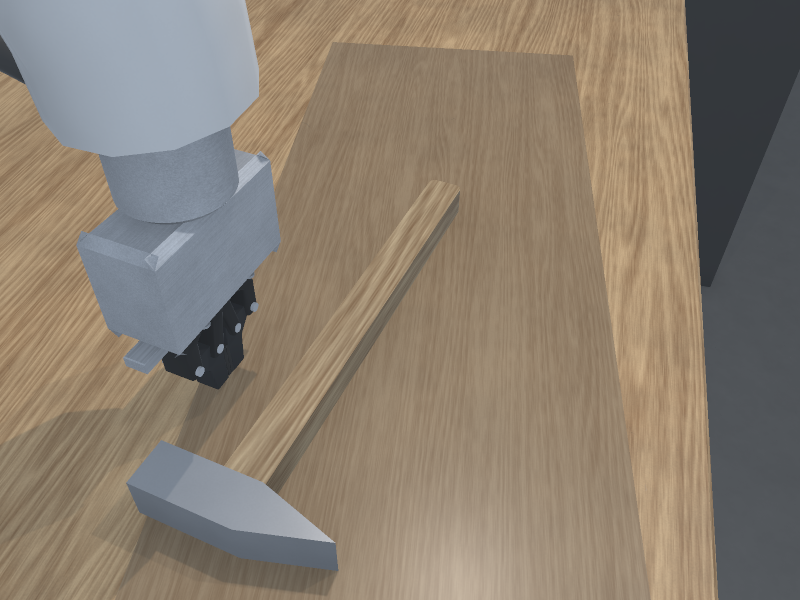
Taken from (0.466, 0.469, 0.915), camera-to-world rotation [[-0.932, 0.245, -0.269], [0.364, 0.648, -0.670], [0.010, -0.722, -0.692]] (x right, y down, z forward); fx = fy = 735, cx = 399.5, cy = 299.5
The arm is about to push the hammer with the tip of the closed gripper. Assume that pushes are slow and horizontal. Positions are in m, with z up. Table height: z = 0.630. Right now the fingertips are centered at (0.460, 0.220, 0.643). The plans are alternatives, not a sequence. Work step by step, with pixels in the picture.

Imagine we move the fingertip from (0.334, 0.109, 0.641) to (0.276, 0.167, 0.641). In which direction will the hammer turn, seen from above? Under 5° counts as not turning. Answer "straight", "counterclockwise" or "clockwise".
Center of mass: (247, 471)
Path: (384, 193) to (508, 226)
Looking along the push, its line passes 0.211 m left of the center of mass.
Pushing on the left turns it clockwise.
Answer: clockwise

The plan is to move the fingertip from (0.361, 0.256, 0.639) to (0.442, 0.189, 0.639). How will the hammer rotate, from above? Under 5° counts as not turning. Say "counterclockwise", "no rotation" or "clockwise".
Center of mass: (247, 471)
Path: (437, 371) to (244, 322)
Looking along the push, its line passes 0.082 m right of the center of mass.
Pushing on the right turns it counterclockwise.
Answer: counterclockwise

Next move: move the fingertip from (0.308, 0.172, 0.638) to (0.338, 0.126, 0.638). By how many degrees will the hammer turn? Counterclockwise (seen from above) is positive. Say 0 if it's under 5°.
Center of mass: (247, 471)
Path: (462, 248) to (388, 213)
Looking along the push, its line passes 0.186 m right of the center of mass.
Pushing on the right turns it counterclockwise.
Answer: 12

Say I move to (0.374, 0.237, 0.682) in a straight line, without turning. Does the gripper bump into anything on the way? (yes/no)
Path of the gripper's tip: (221, 369) to (399, 288)
Height above the table: 0.013 m to 0.052 m
Nothing is in the way.
Answer: no

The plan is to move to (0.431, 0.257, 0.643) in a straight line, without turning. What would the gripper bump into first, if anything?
Path of the gripper's tip: (221, 369) to (298, 408)
Height above the table: 0.013 m to 0.013 m
After 0.028 m, a finger hits the hammer at (275, 401).
Answer: The hammer

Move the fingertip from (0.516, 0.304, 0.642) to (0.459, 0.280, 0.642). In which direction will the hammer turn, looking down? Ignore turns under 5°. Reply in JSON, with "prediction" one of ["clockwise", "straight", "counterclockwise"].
Center of mass: (247, 471)
Path: (121, 563) to (250, 469)
The line of the push goes through the center of mass.
That leaves almost no lever to turn it.
Answer: {"prediction": "straight"}

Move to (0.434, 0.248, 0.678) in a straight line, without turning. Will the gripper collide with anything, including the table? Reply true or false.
Path of the gripper's tip: (221, 369) to (280, 346)
Height above the table: 0.013 m to 0.048 m
Nothing is in the way.
Answer: false

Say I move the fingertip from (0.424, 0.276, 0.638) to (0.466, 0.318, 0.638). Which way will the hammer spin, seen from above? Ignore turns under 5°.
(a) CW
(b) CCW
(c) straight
Center of mass: (247, 471)
Path: (326, 443) to (255, 556)
Looking along the push, its line passes 0.023 m left of the center of mass.
Pushing on the left turns it clockwise.
Answer: a
